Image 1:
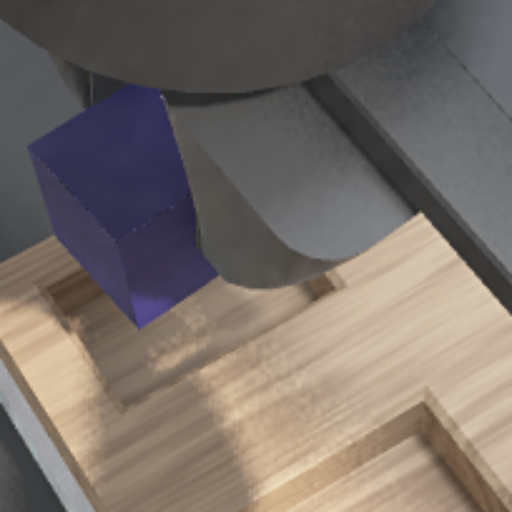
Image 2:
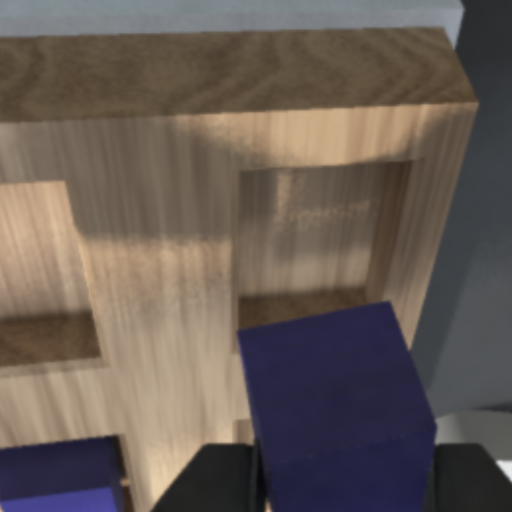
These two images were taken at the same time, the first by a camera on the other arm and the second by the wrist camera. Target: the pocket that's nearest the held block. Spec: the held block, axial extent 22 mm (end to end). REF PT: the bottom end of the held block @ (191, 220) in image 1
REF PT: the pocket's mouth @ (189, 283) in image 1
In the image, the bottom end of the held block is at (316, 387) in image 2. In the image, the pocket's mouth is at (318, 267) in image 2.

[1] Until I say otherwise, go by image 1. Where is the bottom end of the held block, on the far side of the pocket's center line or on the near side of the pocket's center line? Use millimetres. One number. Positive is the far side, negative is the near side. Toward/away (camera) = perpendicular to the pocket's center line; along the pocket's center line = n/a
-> -5.1
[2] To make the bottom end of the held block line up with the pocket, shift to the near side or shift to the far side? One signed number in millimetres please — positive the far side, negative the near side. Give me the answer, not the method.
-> 5.1
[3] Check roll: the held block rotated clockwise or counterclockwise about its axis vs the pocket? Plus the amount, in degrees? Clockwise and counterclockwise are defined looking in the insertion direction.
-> counterclockwise, 6°
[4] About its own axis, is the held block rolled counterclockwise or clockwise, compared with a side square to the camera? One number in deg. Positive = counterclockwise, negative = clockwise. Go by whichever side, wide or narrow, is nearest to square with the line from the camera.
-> 28
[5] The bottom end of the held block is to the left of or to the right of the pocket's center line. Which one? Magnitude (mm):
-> right, 2.0 mm
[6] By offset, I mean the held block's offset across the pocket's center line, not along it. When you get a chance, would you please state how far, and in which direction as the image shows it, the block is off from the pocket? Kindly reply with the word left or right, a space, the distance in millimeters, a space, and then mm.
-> right 2.0 mm
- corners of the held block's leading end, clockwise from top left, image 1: (55, 237), (239, 119), (327, 202), (139, 330)
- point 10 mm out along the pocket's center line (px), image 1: (183, 251)
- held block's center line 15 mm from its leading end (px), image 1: (180, 158)
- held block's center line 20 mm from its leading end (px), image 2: (349, 496)
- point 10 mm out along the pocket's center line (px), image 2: (330, 310)
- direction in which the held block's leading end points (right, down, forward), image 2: [-0.25, -0.84, 0.49]
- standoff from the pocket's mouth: 25.6 mm
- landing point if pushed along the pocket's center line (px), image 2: (287, 269)
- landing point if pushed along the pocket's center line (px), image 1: (205, 307)
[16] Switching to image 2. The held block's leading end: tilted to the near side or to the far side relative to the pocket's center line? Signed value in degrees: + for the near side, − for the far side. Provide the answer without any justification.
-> 1
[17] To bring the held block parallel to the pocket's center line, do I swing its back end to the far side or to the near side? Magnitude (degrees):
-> near side, 1°
